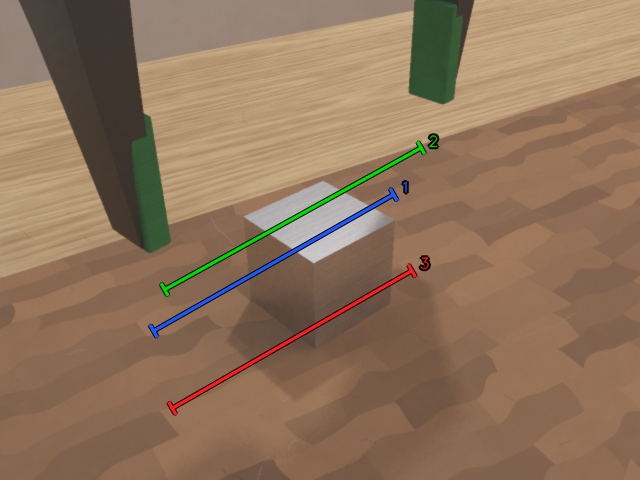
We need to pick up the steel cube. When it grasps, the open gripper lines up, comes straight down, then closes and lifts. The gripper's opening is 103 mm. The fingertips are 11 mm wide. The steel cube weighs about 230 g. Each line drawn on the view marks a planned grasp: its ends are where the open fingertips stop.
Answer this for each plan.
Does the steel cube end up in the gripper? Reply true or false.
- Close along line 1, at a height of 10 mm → true
